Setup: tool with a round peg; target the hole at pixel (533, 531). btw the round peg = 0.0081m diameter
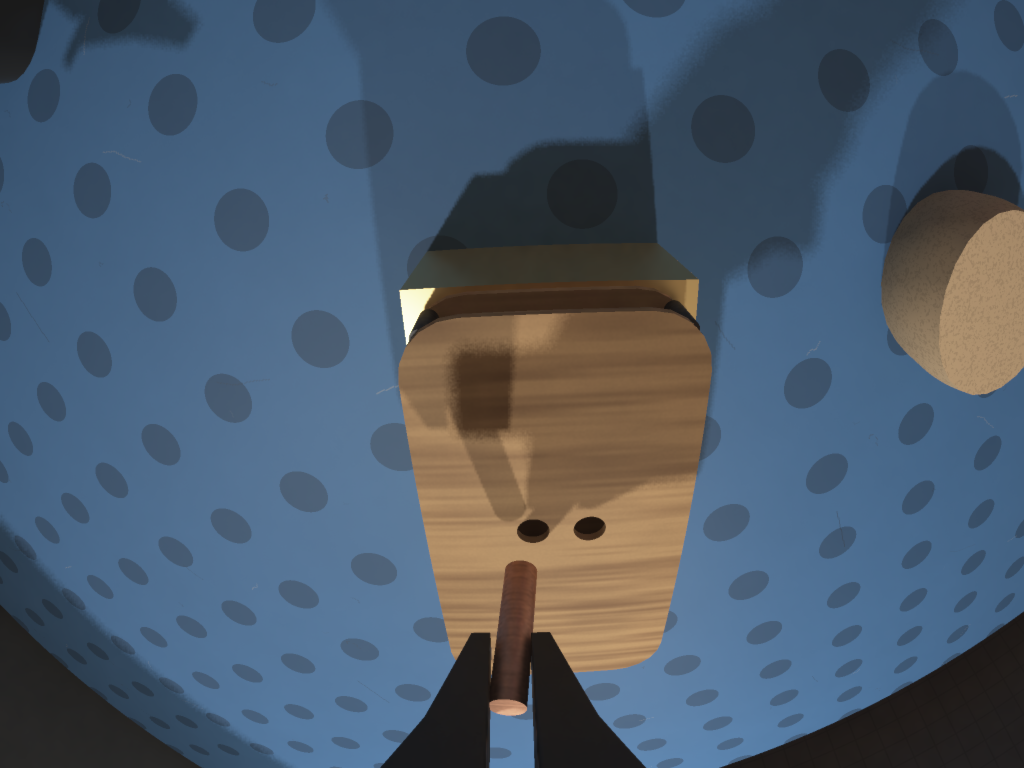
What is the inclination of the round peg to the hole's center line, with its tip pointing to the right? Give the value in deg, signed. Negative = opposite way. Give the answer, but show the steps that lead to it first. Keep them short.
Tip at (521, 570)
30 mm back along its center line: (510, 673)
If it were straight, that would be at (521, 670)
The difference has a component of 10.9 px to the left
At about 4.71 px/mm, that's 10.9 / 4.71 = 2.3 mm
Its back end leans asin(2.3 / 30) = 4° that way, so its tip points to the right
Final answer: 4
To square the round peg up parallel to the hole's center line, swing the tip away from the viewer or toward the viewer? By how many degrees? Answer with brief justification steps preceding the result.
If it were straight, the round peg would be seen about 47° from end-on
It's seen about 50° from end-on
Its back end leans 50 - 47 = 3° away from the viewer, so its tip points toward the viewer
Final answer: 3° away
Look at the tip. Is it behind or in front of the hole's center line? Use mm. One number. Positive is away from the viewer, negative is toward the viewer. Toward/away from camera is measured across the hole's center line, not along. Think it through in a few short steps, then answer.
Tip at (521, 570), hole at (533, 531)
Gap along the axis ≈ 10.1 mm
Pushed straight in, it lands at (521, 543)
Its miss has a component of 11.9 px away from the viewer
Scale that way ≈ 2.72 px/mm
Offset = 11.9 / 2.72 = 4.4 mm
Final answer: 4.4
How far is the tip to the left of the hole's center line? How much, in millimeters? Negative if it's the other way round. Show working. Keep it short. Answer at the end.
Tip at (521, 570), hole at (533, 531)
Gap along the axis ≈ 10.1 mm
Pushed straight in, it lands at (521, 543)
Its miss has a component of 12.4 px to the left
Scale that way ≈ 3.8 px/mm
Offset = 12.4 / 3.8 = 3.3 mm
Final answer: 3.3
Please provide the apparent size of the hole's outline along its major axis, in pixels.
33
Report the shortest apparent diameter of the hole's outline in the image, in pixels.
24
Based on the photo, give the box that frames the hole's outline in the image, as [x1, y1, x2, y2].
[516, 519, 549, 542]
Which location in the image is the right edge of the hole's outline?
(549, 530)
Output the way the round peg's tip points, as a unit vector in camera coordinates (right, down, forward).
[0.08, -0.50, 0.86]
